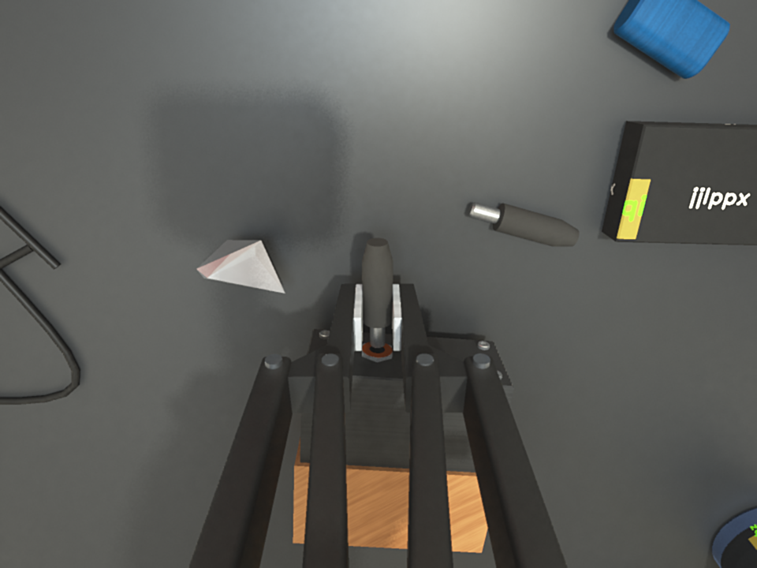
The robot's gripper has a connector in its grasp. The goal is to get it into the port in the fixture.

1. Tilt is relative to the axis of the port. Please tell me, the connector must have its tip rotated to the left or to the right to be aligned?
To the left.
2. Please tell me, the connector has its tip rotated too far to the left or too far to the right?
Too far to the right.
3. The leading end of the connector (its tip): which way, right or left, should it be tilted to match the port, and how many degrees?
Left, 4°
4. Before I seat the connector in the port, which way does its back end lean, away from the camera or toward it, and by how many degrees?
Toward the camera, by 6 degrees.
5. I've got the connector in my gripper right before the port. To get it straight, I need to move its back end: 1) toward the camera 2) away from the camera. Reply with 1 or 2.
2
